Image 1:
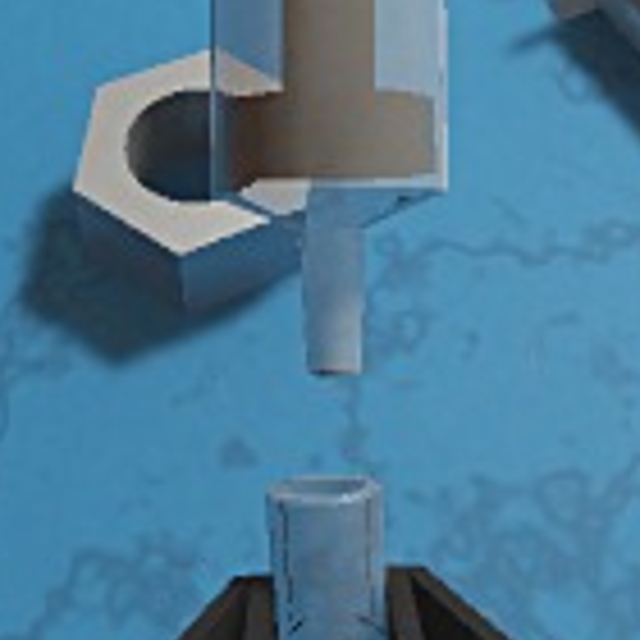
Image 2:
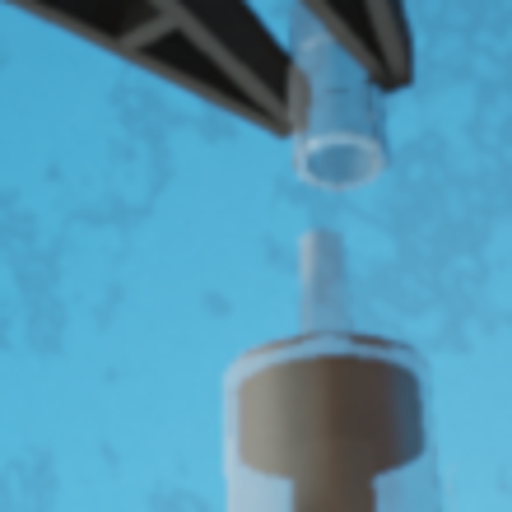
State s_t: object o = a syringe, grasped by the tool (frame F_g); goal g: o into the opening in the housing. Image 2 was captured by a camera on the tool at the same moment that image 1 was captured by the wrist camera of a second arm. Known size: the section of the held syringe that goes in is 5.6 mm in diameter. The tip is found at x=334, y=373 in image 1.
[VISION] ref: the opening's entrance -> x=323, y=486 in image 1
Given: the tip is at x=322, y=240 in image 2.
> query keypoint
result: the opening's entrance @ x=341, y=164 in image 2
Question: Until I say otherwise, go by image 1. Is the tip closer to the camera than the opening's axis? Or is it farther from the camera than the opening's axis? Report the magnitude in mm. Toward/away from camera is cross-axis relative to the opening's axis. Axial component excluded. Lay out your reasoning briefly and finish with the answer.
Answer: Image 1: tip at x=334, y=373, opening at x=323, y=486
Image 2: tip at x=322, y=240, opening at x=341, y=164
Let g be the gap along the axis, d the offset away from image 1's camera, and s the offset to the right in image 1
s ≈ 1.5 mm
In image 1 it looks 9.5 mm out along the axis: 0.97 g + 0.23 d = 9.5
In image 2 it looks -2.4 mm across the axis (right is positive): 0.5 d - 0.87 s = -2.4
Solving: g = 10.3 mm, d = -2.2 mm
=> 2.2 mm closer
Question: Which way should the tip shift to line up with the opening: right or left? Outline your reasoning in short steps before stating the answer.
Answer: Tip at x=334, y=373, opening at x=323, y=486
Gap along the axis ≈ 10.2 mm
Pushed straight in, it lands at x=340, y=491
Its miss has a component of 17.0 px right
Scale that way ≈ 11.48 px/mm
Offset = 17.0 / 11.48 = 1.5 mm
=> left
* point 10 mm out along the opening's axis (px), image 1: x=316, y=373
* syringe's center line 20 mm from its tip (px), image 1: x=329, y=136
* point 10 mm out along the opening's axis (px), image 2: x=346, y=243
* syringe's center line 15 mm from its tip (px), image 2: x=328, y=375
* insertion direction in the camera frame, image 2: [-0.08, -0.94, 0.33]
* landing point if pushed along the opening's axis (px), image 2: x=318, y=159
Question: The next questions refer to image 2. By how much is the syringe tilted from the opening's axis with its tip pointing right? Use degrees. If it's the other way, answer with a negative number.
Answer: 1
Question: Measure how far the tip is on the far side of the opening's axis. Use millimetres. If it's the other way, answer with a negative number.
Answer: -1.2
